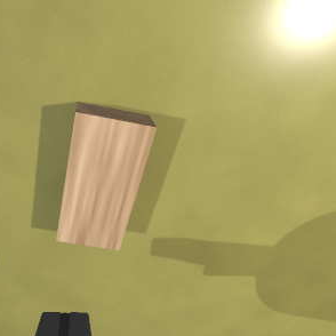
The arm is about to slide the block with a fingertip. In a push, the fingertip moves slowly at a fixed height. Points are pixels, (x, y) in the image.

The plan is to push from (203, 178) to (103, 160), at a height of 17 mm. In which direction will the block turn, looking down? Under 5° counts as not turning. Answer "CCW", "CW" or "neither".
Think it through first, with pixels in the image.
In the image, it goes mostly left.
The center of mass is at (100, 181). Projected to the push's height, it's at (100, 186).
The push's line passes above the center of mass.
Pushing left, above the center of mass, turns it counterclockwise.
Answer: CCW
